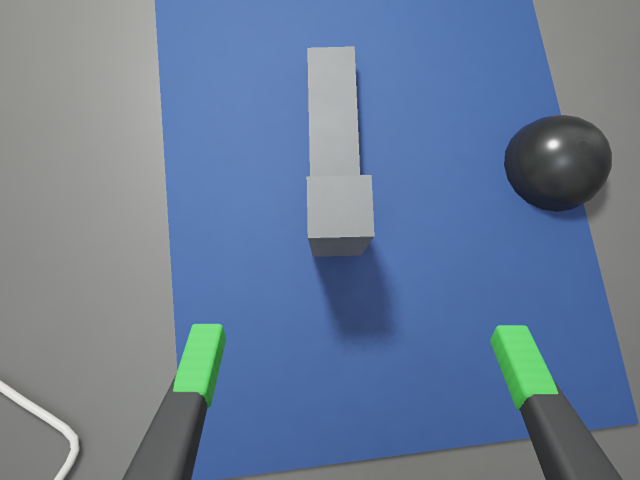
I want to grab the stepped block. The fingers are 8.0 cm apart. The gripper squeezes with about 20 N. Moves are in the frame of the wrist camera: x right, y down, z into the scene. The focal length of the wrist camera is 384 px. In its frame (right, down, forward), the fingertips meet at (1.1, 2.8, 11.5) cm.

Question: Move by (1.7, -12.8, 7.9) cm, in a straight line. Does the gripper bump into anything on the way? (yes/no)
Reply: no

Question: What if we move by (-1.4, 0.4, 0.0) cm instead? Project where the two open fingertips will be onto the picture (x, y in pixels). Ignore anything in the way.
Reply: (177, 346) and (444, 347)

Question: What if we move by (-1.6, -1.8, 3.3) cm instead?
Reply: (204, 265) and (411, 265)
